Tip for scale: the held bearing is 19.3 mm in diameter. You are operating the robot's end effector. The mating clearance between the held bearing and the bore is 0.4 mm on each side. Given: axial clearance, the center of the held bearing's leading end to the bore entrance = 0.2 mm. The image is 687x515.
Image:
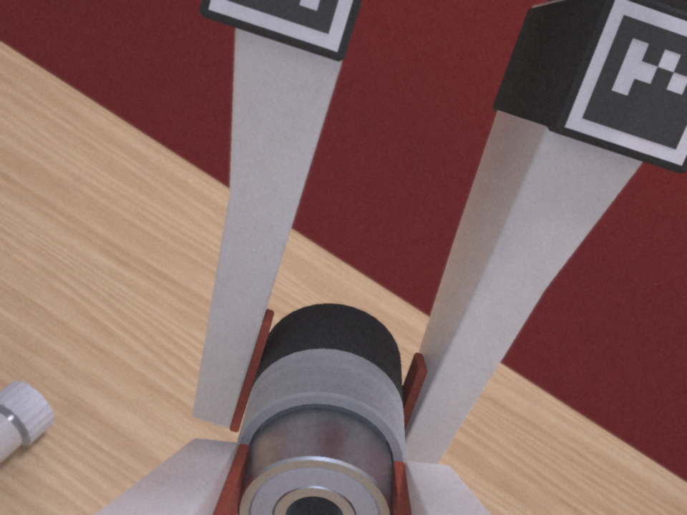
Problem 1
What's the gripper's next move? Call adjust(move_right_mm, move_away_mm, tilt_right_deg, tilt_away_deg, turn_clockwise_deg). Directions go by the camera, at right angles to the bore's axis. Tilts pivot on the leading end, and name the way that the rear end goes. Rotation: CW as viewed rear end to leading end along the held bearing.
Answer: adjust(-0.1, -0.1, 0, 0, 0)
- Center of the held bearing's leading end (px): [320, 465]
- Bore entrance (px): [320, 463]
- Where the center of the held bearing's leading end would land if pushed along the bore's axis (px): [320, 464]
